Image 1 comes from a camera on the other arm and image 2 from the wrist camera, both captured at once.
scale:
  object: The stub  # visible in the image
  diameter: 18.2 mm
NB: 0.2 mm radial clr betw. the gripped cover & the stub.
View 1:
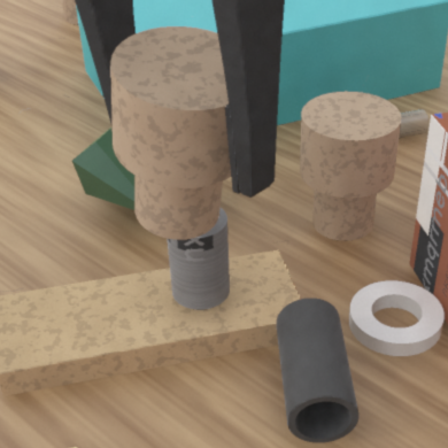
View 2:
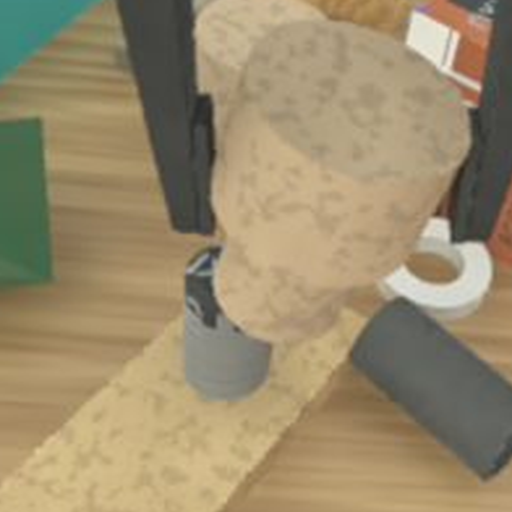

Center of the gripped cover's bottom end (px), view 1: [177, 210]
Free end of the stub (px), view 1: [196, 213]
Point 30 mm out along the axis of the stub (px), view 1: [190, 122]
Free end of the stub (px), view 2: [234, 270]
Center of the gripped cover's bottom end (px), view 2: [278, 290]
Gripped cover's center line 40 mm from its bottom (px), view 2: [351, 121]
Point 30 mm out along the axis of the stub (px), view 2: [244, 153]
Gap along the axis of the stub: 12.2 mm
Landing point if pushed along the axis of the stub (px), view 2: [272, 333]
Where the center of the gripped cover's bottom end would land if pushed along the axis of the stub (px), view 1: [180, 246]
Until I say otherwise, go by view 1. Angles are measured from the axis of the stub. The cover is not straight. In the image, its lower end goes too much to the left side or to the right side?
left
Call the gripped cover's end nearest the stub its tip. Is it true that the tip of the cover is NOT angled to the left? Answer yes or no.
no
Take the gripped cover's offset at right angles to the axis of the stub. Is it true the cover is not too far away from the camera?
Yes
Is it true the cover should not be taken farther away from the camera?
No
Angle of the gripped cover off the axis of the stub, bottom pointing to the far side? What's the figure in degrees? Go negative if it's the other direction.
8
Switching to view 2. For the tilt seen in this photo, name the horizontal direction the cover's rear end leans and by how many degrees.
Right, 10°
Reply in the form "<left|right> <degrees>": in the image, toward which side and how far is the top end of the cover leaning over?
right 10
